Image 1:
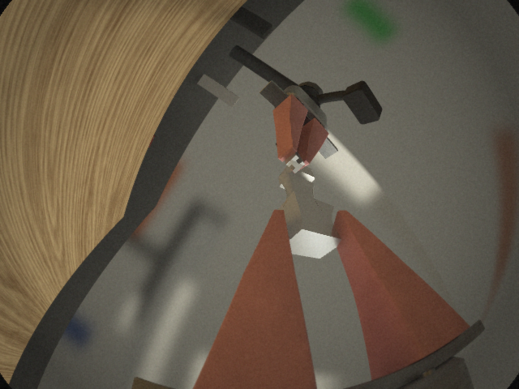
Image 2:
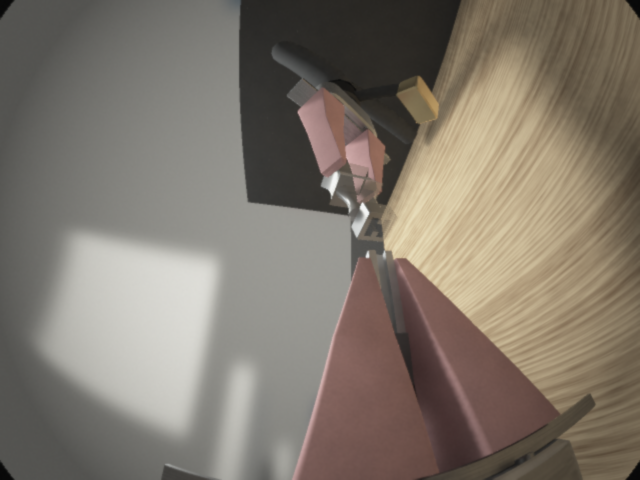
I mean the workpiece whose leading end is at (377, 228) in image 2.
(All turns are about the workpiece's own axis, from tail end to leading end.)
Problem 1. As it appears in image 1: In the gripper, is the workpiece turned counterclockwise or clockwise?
clockwise
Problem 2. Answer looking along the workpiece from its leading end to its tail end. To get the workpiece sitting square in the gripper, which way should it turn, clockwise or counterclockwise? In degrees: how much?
clockwise, 25.5°
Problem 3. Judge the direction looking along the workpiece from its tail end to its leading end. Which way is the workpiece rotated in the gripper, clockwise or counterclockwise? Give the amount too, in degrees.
clockwise, 25.5°
